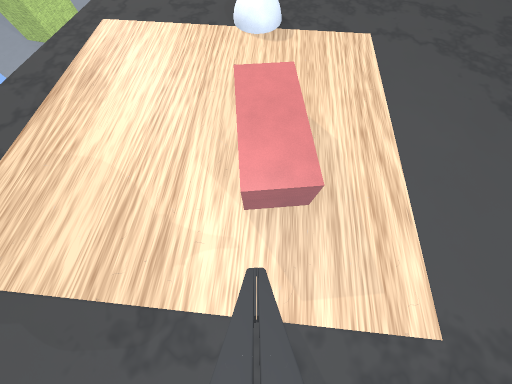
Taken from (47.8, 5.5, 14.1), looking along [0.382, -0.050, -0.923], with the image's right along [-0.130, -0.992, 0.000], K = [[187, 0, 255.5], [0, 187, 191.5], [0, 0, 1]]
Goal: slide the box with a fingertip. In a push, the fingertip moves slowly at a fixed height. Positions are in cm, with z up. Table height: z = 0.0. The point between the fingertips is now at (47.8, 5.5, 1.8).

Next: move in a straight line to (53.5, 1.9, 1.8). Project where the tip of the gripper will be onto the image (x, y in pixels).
(293, 179)

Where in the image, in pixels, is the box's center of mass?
(270, 132)

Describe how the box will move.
It slides, and turns counterclockwise by about 5° (seen from above).

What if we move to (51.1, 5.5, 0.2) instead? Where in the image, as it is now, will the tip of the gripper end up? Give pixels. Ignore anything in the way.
(250, 222)

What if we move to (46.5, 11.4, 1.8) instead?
(154, 308)

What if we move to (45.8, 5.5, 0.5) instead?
(259, 303)
